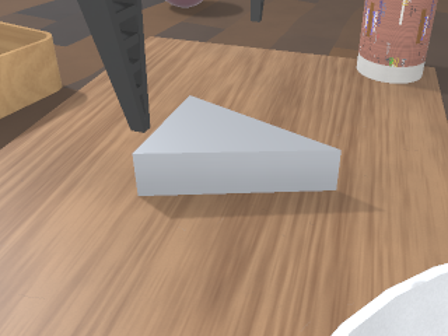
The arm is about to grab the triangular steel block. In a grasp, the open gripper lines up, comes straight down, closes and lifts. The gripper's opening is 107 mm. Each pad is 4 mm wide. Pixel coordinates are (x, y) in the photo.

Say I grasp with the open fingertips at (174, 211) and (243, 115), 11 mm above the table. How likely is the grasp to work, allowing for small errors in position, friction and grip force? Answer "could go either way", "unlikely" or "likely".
could go either way
